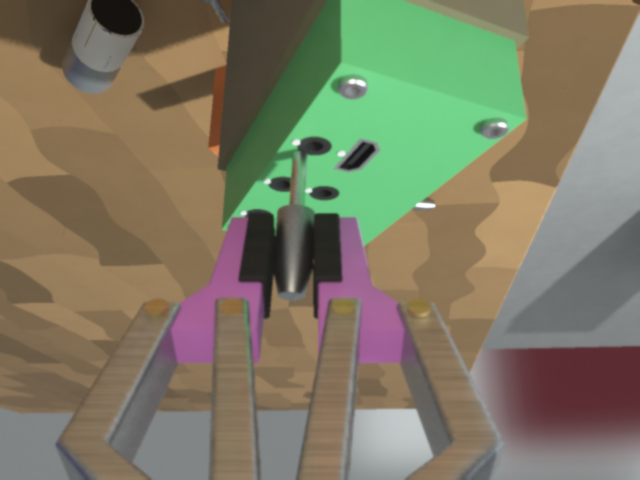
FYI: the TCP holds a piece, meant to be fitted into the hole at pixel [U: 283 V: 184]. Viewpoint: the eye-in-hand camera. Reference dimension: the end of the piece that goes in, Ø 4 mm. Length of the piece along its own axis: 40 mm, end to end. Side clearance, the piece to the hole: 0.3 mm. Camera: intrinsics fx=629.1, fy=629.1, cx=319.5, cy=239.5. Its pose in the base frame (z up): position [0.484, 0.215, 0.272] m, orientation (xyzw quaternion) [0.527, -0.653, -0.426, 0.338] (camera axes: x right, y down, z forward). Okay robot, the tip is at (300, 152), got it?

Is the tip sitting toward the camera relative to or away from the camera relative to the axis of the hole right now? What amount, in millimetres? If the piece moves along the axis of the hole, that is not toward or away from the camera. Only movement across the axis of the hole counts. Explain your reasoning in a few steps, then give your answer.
Tip at (300, 152), hole at (283, 184)
Gap along the axis ≈ 0.2 mm
Pushed straight in, it lands at (300, 152)
Its miss has a component of 32.6 px toward the camera
Scale that way ≈ 1.83 px/mm
Offset = 32.6 / 1.83 = 17.8 mm
Answer: 17.8 mm toward
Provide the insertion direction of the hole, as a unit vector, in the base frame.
[0.00, 0.00, -1.00]
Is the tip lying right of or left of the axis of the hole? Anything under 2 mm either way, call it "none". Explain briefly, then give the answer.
Tip at (300, 152), hole at (283, 184)
Gap along the axis ≈ 0.2 mm
Pushed straight in, it lands at (300, 152)
Its miss has a component of 15.4 px right
Scale that way ≈ 3.59 px/mm
Offset = 15.4 / 3.59 = 4.3 mm
Answer: Right
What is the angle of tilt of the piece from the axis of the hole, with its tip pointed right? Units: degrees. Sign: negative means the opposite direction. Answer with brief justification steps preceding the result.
Tip at (300, 152)
30 mm back along its center line: (293, 256)
If it were straight, that would be at (297, 256)
The difference has a component of 4.2 px left
At about 4.05 px/mm, that's 4.2 / 4.05 = 1.0 mm
Its tail end leans asin(1.0 / 30) = 2° that way, so its tip points right
Answer: 2
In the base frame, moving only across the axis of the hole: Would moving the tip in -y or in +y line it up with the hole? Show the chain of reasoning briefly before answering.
Move right ≈ -4.3 mm, along [-0.27, -0.96, 0.00]
Move away from the camera ≈ 17.8 mm, along [-0.96, 0.27, 0.00]
y: -4.3 × -0.96 + 17.8 × 0.27 = 8.9 mm
Answer: +y
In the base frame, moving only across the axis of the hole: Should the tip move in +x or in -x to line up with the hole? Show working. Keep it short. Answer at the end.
Move right ≈ -4.3 mm, along [-0.27, -0.96, 0.00]
Move away from the camera ≈ 17.8 mm, along [-0.96, 0.27, 0.00]
x: -4.3 × -0.27 + 17.8 × -0.96 = -15.9 mm
Answer: -x
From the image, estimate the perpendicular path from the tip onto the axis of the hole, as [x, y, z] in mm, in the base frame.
[-16.0, 9.0, 0.0]
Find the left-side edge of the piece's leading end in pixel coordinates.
(294, 152)
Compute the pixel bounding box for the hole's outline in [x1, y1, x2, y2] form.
[275, 180, 291, 188]
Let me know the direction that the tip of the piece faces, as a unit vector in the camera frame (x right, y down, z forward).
[0.04, -0.91, 0.41]
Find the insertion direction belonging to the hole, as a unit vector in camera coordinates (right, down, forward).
[0.01, -0.91, 0.41]
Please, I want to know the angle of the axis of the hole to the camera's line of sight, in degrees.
61
